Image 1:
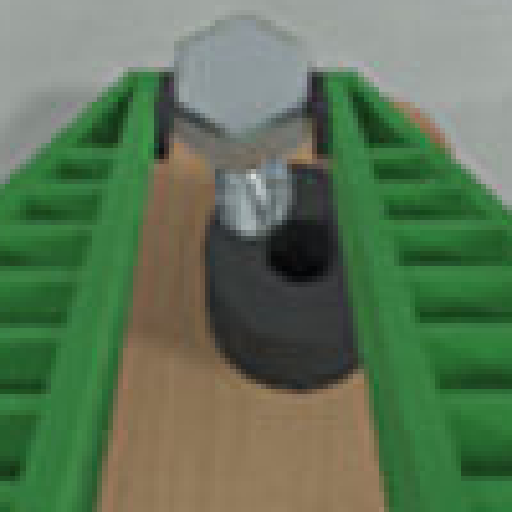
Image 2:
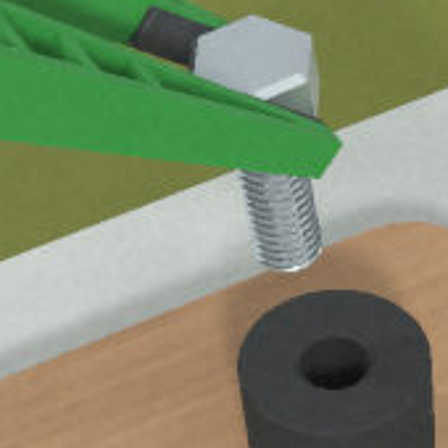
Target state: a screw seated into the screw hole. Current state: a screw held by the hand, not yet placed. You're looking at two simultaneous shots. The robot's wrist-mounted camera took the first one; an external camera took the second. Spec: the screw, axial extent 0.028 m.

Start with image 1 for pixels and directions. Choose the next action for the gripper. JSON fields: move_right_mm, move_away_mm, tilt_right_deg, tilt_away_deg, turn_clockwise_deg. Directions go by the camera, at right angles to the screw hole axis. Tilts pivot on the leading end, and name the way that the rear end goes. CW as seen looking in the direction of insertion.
{"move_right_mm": 5.5, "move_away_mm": 1.8, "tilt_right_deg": 3, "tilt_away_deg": 3, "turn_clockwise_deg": 0}
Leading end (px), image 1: (253,201)
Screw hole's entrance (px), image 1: (300,247)
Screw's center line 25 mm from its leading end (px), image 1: (241,91)
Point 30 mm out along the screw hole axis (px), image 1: (308,116)
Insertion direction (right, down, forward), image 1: [-0.01, 0.62, 0.78]
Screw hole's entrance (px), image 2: (334,358)
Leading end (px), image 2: (288,249)
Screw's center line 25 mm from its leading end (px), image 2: (253,79)
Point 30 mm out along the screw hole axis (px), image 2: (316,173)
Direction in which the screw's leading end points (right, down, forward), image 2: [0.04, 0.60, 0.80]
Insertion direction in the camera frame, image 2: [-0.03, 0.59, 0.81]
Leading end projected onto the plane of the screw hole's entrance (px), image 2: (298,334)
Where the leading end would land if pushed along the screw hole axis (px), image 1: (252,259)

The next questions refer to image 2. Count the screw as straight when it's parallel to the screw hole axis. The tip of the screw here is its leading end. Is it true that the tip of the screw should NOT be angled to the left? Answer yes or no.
no
